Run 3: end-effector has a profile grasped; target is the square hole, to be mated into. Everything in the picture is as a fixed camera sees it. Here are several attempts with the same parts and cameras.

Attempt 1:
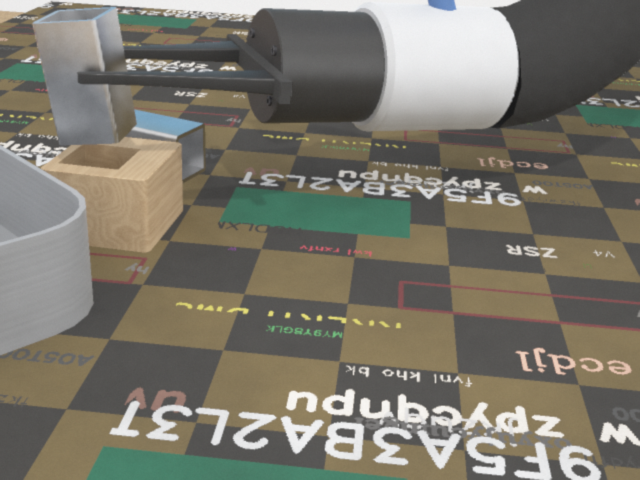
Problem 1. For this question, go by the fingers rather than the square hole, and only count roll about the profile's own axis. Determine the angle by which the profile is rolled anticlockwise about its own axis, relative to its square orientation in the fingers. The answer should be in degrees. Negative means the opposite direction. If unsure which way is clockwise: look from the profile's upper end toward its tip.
-29
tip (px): [99, 133]

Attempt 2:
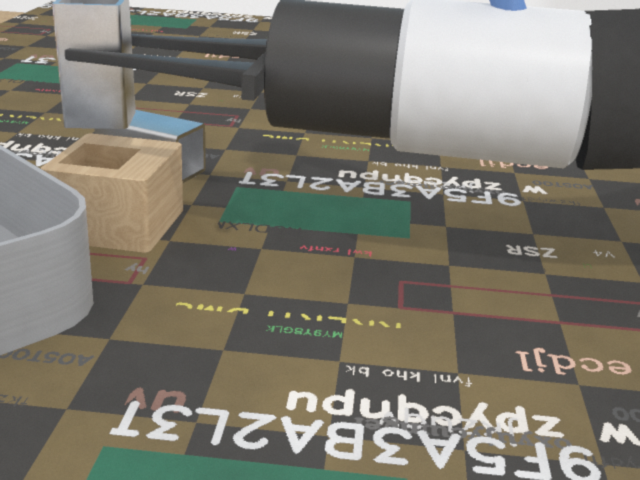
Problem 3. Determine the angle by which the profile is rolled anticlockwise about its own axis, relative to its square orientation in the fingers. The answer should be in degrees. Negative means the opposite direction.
+13
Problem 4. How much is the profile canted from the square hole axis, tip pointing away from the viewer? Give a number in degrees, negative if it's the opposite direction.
-1
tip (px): [100, 119]

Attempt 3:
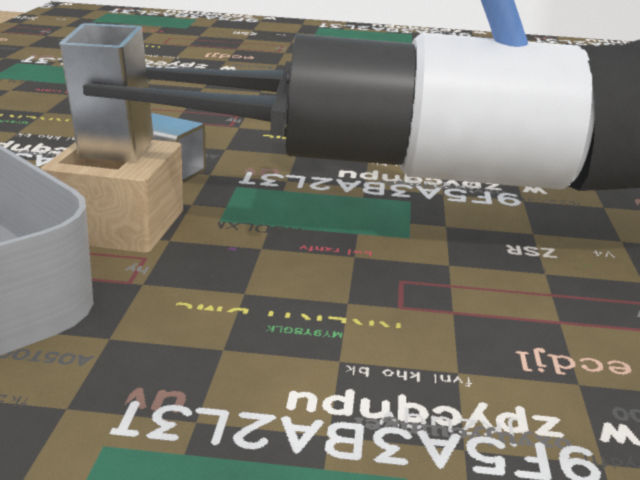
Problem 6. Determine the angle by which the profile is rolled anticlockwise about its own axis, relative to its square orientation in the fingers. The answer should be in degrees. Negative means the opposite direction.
-6
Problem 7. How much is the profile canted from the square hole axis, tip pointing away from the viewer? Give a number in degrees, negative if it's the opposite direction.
+6
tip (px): [116, 146]

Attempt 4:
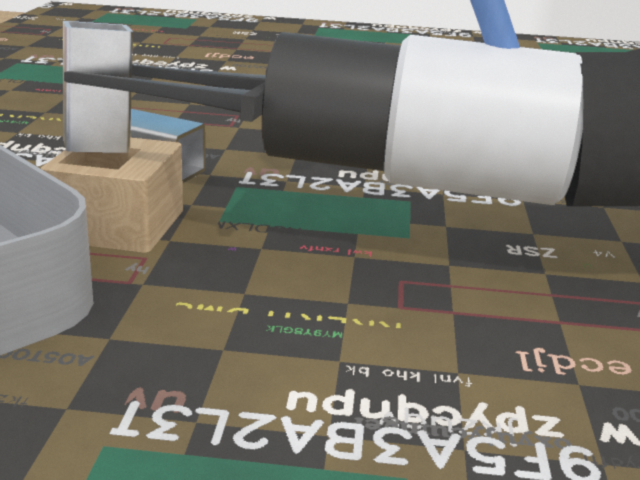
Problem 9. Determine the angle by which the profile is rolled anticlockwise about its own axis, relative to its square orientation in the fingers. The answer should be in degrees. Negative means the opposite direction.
+28
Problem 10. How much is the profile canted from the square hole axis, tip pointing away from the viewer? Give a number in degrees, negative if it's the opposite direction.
-6
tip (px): [96, 144]

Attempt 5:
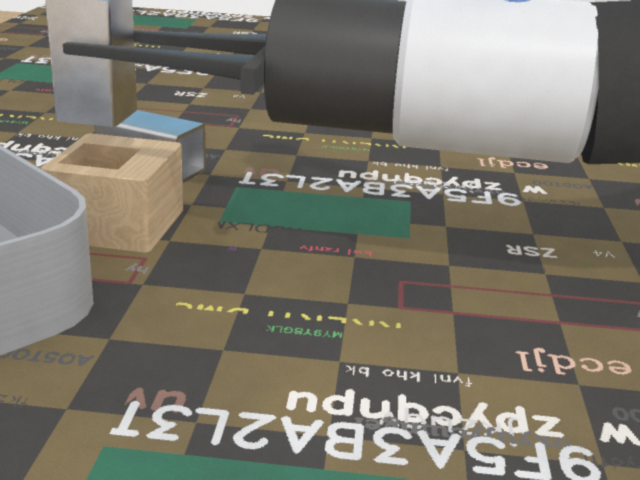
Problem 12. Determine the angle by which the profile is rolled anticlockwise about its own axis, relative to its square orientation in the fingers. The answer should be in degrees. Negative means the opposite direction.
0
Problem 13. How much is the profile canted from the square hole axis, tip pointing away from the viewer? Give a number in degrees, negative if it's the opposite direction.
0
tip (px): [97, 114]

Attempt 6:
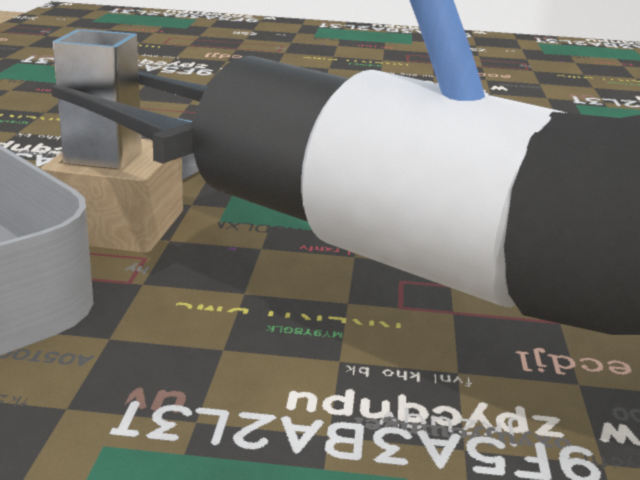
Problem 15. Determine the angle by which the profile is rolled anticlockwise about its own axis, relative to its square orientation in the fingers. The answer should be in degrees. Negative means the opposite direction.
+28
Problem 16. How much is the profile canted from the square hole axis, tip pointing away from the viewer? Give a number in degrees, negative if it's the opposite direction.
0
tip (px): [103, 155]

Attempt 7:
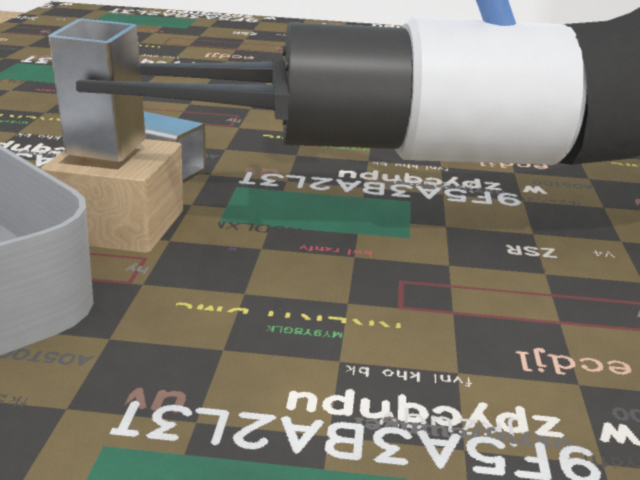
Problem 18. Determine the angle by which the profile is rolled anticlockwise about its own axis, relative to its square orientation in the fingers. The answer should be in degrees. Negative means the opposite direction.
-18
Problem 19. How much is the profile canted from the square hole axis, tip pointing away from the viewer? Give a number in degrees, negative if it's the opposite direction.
+5
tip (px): [106, 145]

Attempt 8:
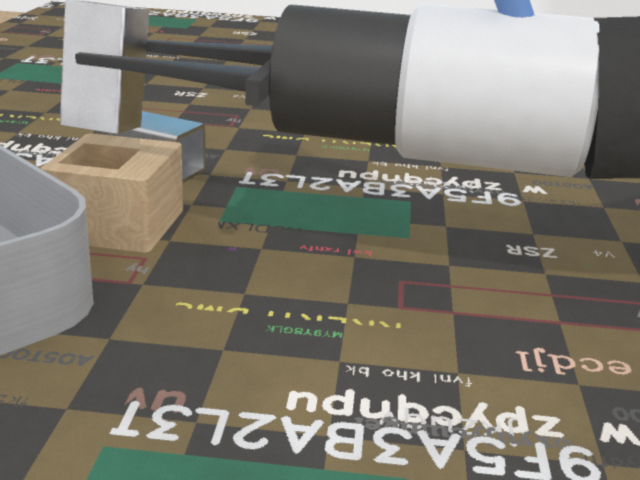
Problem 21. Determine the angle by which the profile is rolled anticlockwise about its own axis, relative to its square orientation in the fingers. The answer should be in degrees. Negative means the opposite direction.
0
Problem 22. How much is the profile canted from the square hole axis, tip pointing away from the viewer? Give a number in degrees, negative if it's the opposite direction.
-9
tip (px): [101, 125]
